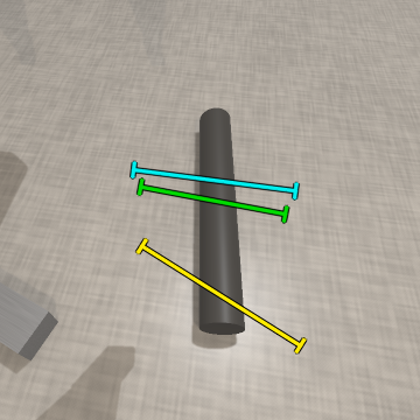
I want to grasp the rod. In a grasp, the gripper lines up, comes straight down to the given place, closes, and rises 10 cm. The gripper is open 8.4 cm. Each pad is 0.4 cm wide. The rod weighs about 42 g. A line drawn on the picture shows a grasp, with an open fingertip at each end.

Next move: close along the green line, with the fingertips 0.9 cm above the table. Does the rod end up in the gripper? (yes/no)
yes
